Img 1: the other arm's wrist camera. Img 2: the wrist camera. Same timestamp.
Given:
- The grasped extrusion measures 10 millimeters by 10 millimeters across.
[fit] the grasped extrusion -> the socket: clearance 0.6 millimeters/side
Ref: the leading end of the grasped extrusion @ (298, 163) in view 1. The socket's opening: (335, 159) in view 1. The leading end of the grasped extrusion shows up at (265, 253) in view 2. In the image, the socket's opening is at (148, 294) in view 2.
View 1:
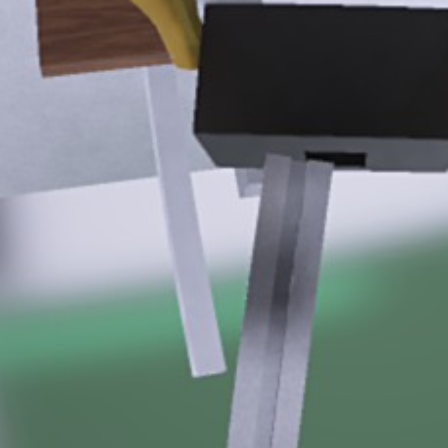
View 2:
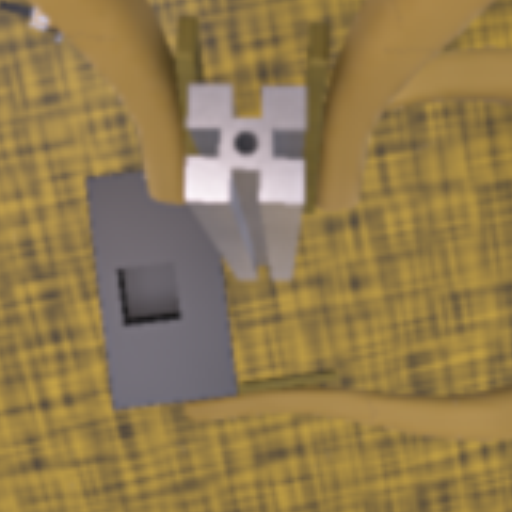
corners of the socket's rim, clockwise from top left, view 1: (304, 151), (366, 152), (365, 166), (307, 165)
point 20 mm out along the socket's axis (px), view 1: (332, 267)
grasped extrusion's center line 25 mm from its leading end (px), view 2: (263, 243)
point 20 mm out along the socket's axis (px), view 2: (145, 300)
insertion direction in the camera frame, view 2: [-0.10, -0.10, 0.99]
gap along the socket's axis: 6 mm
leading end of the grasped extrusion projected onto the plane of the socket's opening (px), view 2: (263, 252)
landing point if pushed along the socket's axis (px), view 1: (299, 123)
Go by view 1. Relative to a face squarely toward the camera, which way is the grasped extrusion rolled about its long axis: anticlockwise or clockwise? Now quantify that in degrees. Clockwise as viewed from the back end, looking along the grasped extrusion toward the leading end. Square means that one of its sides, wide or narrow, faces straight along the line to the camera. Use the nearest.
3° clockwise
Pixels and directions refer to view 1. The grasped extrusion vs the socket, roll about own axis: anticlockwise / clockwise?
clockwise
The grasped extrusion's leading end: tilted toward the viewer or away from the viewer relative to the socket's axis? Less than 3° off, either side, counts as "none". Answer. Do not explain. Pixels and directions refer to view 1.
toward
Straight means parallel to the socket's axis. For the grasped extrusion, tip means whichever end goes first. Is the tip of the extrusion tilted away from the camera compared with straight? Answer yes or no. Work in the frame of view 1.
no
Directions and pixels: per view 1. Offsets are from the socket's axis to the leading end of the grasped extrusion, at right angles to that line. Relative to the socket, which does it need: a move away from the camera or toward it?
away
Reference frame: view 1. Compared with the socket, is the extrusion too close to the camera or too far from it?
Too close
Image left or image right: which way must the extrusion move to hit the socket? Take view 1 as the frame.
Image right
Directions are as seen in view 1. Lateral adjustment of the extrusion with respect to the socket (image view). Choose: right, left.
Right
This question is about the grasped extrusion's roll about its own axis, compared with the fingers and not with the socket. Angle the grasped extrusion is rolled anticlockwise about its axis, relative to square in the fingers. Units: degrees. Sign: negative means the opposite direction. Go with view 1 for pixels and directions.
1
